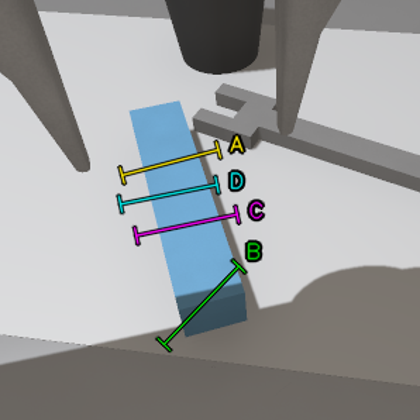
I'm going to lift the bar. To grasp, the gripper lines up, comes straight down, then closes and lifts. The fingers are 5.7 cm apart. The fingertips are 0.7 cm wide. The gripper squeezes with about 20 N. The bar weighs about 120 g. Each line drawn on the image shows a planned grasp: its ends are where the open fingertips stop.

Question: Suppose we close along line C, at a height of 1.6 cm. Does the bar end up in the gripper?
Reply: Yes.
